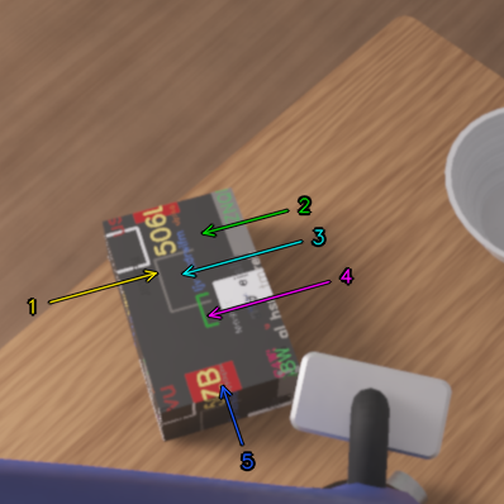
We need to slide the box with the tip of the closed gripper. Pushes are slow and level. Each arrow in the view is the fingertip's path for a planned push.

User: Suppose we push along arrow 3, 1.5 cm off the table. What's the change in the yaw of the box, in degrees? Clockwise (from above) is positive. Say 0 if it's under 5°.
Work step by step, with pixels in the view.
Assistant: The push goes from (301, 241) to (183, 273).
In the view, it goes mostly left.
The center of mass is at (198, 310). Projected to the push's height, it's at (198, 316).
The push's line passes above the center of mass.
Pushing left, above the center of mass, turns it counterclockwise.
Answer: -37
